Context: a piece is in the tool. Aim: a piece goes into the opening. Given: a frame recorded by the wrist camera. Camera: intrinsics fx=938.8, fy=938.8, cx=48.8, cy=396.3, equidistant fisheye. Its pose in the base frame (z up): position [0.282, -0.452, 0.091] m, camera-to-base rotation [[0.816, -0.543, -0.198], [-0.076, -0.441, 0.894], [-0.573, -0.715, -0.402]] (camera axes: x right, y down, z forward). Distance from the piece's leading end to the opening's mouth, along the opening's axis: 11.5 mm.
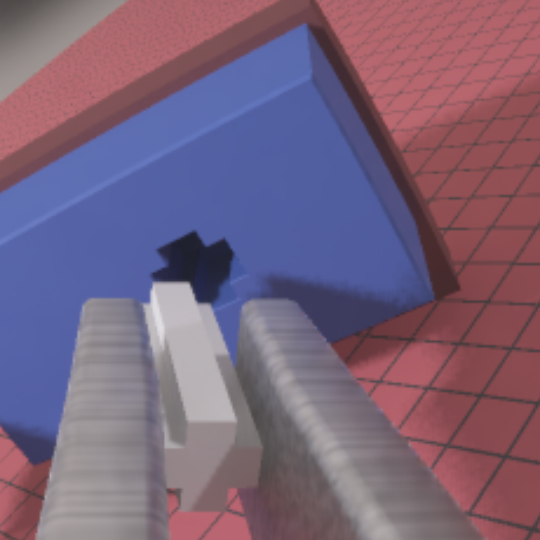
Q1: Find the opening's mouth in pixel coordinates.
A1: (198, 274)

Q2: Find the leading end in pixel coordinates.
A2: (168, 320)

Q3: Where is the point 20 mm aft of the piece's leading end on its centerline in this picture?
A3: (187, 390)

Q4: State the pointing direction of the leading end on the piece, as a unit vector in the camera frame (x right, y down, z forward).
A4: [0.00, -0.49, 0.87]

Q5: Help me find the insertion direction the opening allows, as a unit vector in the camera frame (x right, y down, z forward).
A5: [0.21, -0.60, 0.77]

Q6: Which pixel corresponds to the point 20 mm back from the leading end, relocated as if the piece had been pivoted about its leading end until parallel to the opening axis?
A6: (150, 409)

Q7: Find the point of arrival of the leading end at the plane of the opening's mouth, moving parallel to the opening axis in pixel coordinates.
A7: (177, 279)

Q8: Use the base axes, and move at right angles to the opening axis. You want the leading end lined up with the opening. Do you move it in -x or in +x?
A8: +x

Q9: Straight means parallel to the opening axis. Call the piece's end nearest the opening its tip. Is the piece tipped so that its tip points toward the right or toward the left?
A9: Its tip points toward the left.

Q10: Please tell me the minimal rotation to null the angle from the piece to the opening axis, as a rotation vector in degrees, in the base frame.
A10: [0, 0, -15]

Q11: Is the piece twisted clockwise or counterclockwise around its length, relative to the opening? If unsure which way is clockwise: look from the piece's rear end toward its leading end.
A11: clockwise

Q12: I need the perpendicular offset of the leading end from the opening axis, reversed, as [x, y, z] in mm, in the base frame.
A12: [3.1, -1.2, -0.8]

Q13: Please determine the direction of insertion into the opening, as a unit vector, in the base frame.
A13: [0.35, 0.94, 0.00]

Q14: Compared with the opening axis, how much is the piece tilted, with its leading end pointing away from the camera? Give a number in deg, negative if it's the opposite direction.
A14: 10

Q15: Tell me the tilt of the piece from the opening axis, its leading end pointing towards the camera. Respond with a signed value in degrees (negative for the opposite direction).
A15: -10

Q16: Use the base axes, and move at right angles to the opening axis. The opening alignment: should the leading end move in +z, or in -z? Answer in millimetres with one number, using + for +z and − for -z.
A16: -1

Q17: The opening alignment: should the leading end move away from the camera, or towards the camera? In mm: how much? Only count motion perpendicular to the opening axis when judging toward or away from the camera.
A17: 2 mm towards
